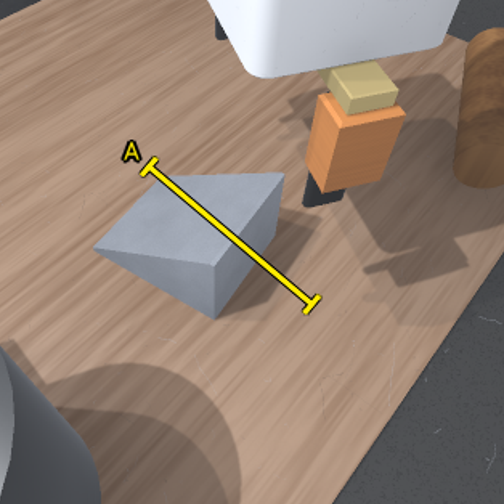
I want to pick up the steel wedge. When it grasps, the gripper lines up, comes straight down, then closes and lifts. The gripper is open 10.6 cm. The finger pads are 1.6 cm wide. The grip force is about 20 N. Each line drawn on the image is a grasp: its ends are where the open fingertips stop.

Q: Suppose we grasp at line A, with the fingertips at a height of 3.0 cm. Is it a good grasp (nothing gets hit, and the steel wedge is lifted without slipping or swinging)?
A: No.
